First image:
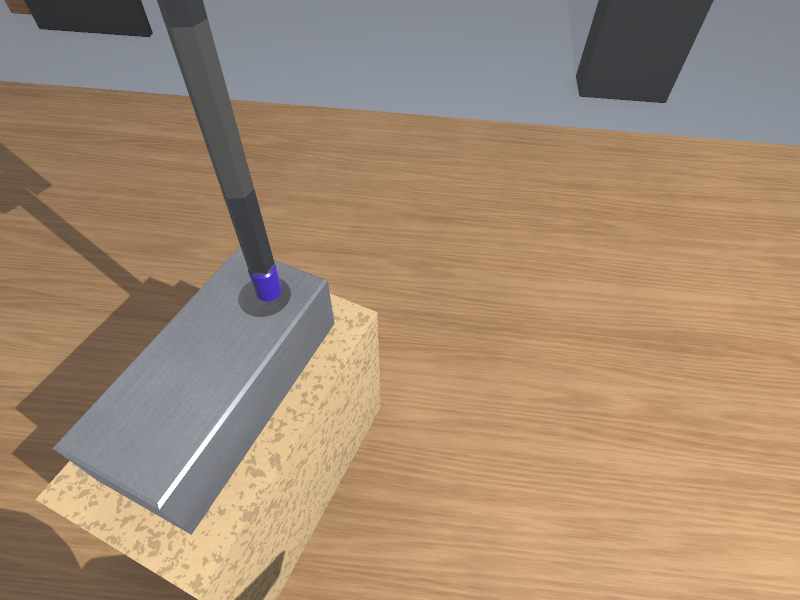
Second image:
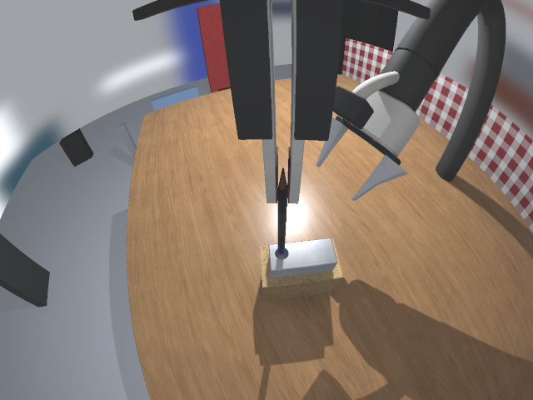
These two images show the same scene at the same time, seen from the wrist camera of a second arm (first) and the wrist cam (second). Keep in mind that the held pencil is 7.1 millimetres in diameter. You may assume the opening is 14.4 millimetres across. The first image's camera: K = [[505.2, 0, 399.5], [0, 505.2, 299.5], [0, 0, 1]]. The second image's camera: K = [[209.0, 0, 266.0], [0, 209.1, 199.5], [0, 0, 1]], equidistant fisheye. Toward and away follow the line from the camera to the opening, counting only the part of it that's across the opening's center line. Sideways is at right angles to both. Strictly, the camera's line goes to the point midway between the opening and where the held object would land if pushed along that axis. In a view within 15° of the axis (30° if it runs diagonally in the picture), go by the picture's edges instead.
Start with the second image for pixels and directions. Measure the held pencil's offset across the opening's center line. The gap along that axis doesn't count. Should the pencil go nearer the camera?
Yes
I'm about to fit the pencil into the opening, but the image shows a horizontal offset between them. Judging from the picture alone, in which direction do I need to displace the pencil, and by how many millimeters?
Right, 0.8 mm.
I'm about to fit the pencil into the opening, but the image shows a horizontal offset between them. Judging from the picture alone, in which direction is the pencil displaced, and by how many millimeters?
Left, 0.8 mm.
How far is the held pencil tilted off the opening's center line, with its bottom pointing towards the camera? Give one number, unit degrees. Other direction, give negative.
0
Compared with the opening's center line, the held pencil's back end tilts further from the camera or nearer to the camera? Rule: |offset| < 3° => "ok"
ok
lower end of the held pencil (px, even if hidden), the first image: [269, 293]
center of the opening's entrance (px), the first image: [264, 295]
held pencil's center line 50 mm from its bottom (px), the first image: [221, 135]
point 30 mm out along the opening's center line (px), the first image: [238, 215]
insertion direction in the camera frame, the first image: [-0.01, 0.61, 0.79]
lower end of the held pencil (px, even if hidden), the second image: [281, 251]
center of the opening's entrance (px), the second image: [281, 253]
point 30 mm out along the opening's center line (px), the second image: [282, 239]
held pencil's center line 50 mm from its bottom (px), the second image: [281, 225]
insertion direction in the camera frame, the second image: [0.05, 0.64, 0.76]
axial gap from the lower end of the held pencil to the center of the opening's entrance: 1.3 mm
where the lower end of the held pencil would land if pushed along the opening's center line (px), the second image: [281, 252]
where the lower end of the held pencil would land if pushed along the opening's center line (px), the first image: [270, 296]
